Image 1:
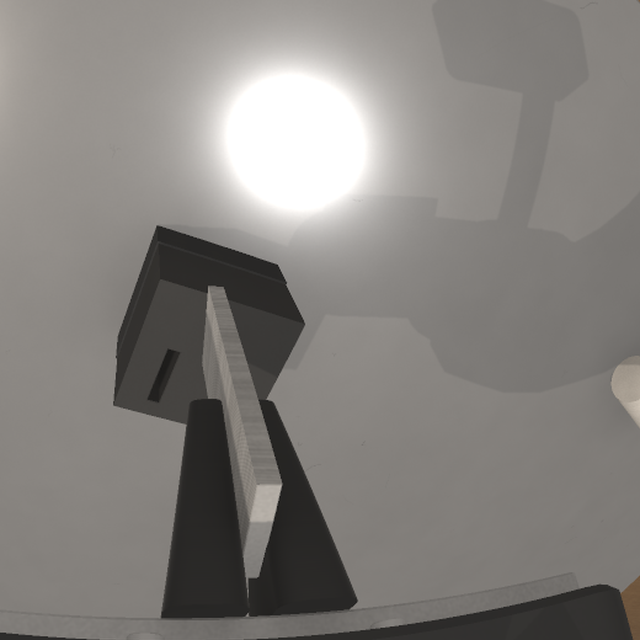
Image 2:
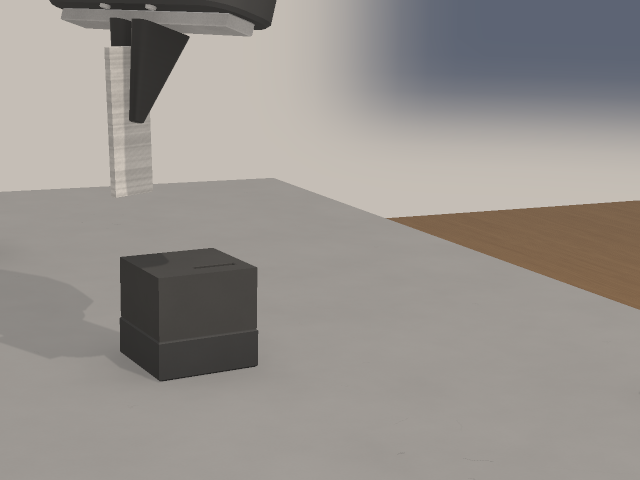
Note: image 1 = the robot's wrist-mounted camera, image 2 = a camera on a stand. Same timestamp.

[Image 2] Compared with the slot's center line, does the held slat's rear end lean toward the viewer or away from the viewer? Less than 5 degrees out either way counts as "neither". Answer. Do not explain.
neither
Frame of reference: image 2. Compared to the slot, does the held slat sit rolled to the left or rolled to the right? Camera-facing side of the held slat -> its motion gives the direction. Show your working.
Across its tip, its midline runs from (113, 197) to (150, 191)
Matched to the slot, that would run from (110, 196) to (154, 192)
So it's rolled about 17° to the right
Answer: right
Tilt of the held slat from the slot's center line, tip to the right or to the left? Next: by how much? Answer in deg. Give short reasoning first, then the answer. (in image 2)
Tip at (132, 194)
50 mm back along its center line: (127, 88)
If it were straight, that would be at (130, 88)
The difference has a component of 2.8 px to the left
At about 2.17 px/mm, that's 2.8 / 2.17 = 1.3 mm
Its rear end leans asin(1.3 / 50) = 1° that way, so its tip points to the right
Answer: 1 degree right
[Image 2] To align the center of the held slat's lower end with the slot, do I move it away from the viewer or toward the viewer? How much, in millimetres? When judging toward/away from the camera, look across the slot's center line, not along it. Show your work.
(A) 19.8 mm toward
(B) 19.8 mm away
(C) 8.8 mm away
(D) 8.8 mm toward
Image 2: tip at (132, 194), slot at (214, 265)
Image 1: tip at (212, 325), slot at (163, 377)
Let g be the gap along the axis, d the offset away from image 2's camera, and s the offset to the right in image 2
s ≈ -39.5 mm
In image 2 it looks 33.9 mm out along the axis: 0.97 g + 0.22 d + 0.01 s = 33.9
In image 1 it looks 13.0 mm across the axis (right is positive): 0.72 d - 0.69 s = 13.0
Solving: g = 39.8 mm, d = -19.8 mm
Answer: B
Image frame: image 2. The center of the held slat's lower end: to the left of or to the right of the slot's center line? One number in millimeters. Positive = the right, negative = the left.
-39.5
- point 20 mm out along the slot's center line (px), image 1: (164, 411)
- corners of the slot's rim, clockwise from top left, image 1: (168, 349), (180, 352), (158, 403), (147, 400)
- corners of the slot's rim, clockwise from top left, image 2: (191, 266), (232, 262), (236, 264), (195, 268)
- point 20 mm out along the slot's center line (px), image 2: (214, 226)
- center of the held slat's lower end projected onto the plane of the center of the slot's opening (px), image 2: (133, 275)
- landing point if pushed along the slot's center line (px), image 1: (199, 264)
